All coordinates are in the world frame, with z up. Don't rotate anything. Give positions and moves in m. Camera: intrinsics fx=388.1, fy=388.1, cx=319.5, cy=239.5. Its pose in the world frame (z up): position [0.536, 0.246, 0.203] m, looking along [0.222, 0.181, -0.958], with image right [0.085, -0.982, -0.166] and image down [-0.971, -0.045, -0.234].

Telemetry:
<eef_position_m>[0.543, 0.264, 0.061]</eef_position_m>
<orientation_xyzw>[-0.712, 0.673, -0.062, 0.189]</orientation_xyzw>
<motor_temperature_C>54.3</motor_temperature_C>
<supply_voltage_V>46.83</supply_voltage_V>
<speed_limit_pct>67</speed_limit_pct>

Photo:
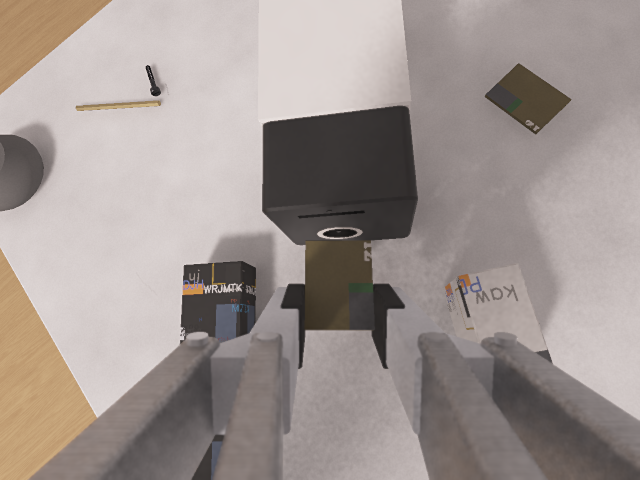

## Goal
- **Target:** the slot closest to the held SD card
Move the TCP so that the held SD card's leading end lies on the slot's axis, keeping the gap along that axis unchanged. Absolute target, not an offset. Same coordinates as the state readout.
[0.543, 0.266, 0.060]
